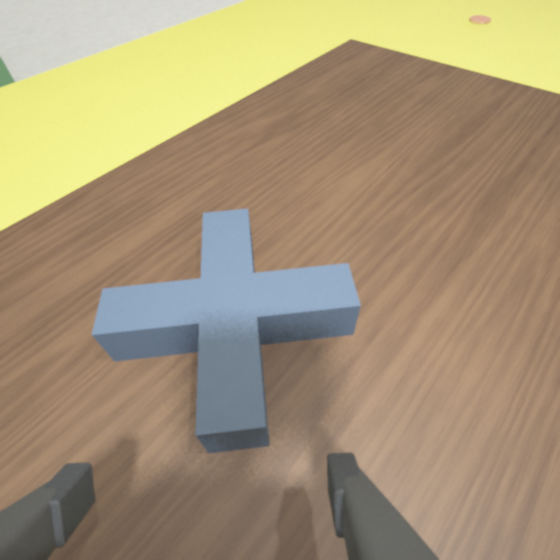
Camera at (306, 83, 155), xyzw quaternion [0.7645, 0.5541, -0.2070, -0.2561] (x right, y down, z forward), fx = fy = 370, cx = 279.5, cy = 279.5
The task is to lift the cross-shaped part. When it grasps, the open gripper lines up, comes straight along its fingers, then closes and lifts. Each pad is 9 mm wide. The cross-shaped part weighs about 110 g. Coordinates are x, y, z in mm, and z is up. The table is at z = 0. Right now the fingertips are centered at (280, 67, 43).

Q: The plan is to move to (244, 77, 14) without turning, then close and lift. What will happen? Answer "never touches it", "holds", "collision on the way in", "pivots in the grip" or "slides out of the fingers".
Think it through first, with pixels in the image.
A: Open fingertips: (149, 391) and (310, 385)
Their height above the table: 14 mm
Way in: clear.
The fingers overlap it by 19 mm from their tips.
Width at the pads: 24 mm
Once gripped, the pads press on it head-on.
Weight: about 110 g
Center of mass: (231, 312)
The pads can hold that.
Answer: holds
